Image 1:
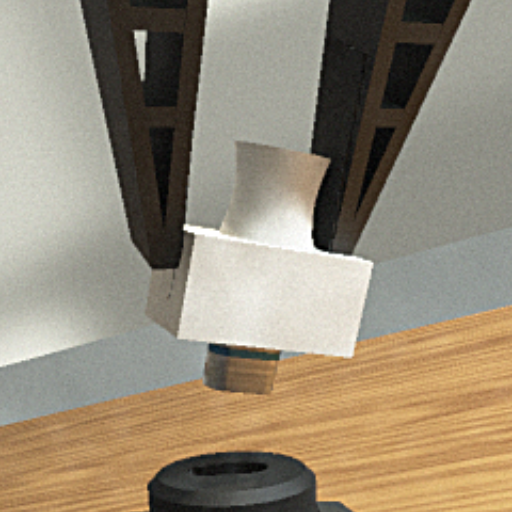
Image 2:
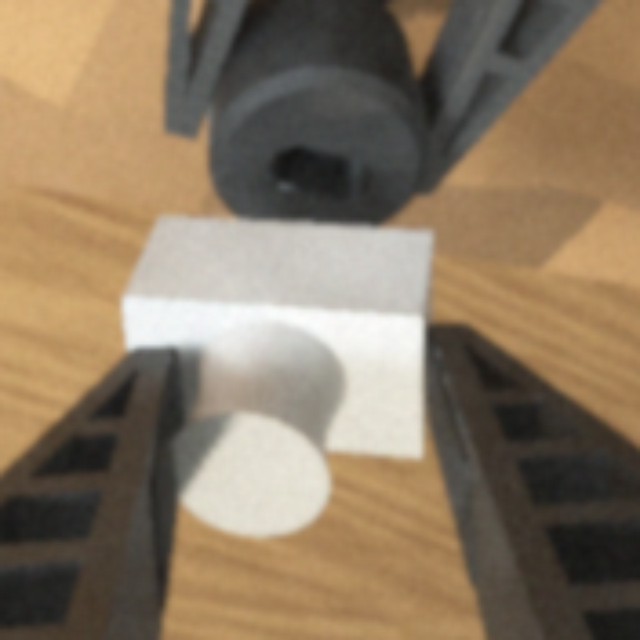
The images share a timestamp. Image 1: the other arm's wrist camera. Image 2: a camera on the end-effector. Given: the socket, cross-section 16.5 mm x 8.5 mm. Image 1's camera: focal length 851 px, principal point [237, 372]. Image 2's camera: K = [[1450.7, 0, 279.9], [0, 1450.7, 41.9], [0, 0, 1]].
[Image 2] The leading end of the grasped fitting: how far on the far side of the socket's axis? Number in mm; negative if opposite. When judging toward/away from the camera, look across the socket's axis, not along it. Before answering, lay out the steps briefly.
Image 2: leading end at [308, 245], socket at [321, 173]
Image 1: leading end at [237, 388], socket at [228, 468]
Let g be the gap along the axis, d the offset away from image 2's camera, and s the offset to the right in image 2
s ≈ -2.9 mm
In image 2 it looks 10.3 mm out along the axis: 0.63 g + 0.78 d + 0.01 s = 10.3
In image 1 it looks 16.6 mm out along the axis: 0.96 g + 0.25 d - 0.1 s = 16.6
Solving: g = 17.1 mm, d = -0.6 mm
=> -0.6
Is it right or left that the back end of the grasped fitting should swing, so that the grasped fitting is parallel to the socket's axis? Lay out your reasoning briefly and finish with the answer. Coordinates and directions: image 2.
Leading end at [308, 245]
30 mm back along its center line: [274, 373]
If it were straight, that would be at [321, 399]
The difference has a component of 44.3 px left
At about 7.71 px/mm, that's 44.3 / 7.71 = 5.7 mm
Its back end leans asin(5.7 / 30) = 11° that way, so its leading end points right
=> right
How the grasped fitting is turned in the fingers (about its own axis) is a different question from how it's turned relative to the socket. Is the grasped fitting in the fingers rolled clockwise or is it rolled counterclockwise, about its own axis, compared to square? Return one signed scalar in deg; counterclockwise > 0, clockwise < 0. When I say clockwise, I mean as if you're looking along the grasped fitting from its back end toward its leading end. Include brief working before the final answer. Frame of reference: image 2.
Across its leading end, its midline runs from [260, 242] to [358, 248]
Square in the fingers, that would run from [260, 243] to [358, 247]
So it's rolled about 2° clockwise
=> -2
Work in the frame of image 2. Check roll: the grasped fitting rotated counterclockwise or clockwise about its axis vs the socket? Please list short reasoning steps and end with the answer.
Across its leading end, its midline runs from [260, 242] to [358, 248]
Matched to the socket, that would run from [262, 227] to [355, 263]
So it's rolled about 21° counterclockwise
=> counterclockwise
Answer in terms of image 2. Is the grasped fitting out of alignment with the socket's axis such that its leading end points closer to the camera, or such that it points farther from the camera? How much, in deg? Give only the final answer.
9° farther
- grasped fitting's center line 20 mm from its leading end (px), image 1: [255, 294]
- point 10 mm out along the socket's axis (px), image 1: [225, 422]
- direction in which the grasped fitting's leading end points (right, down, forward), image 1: [-0.18, 0.96, 0.21]
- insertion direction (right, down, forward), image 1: [0.05, 0.99, 0.16]
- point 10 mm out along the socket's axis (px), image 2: [325, 215]
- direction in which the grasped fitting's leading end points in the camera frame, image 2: [0.17, -0.43, 0.89]
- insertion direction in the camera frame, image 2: [-0.04, -0.55, 0.83]
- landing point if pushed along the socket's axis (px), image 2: [302, 173]
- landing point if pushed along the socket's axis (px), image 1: [241, 467]
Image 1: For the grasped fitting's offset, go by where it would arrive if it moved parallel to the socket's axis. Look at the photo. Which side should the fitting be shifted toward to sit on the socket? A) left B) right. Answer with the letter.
A
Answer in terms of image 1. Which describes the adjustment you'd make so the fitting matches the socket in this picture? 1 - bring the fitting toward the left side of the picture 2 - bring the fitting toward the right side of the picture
1
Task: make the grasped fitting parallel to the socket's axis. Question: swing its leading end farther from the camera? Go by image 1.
no
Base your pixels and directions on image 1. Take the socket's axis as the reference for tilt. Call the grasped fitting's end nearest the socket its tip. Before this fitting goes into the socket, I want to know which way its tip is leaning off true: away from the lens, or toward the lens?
Away from the lens
